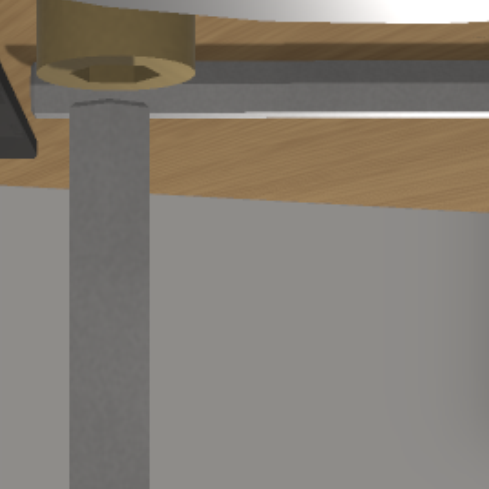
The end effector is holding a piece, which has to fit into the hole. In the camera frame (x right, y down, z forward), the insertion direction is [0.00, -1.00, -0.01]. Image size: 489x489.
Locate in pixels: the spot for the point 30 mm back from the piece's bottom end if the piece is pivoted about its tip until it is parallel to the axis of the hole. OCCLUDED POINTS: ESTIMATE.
(109, 393)
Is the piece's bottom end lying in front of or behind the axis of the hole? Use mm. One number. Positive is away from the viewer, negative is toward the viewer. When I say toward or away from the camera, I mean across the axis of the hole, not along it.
0
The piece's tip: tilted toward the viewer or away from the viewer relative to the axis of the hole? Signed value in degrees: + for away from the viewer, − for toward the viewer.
0
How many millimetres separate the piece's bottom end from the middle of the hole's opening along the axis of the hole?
3 mm
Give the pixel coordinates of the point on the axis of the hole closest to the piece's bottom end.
(115, 105)
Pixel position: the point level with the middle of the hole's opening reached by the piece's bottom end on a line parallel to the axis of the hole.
(109, 74)
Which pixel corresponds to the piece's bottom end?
(109, 106)
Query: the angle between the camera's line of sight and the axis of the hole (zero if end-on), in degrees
78 deg
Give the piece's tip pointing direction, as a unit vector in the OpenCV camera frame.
[0.00, -1.00, -0.01]
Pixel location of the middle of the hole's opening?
(115, 74)
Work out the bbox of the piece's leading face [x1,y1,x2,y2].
[75, 99, 143, 113]
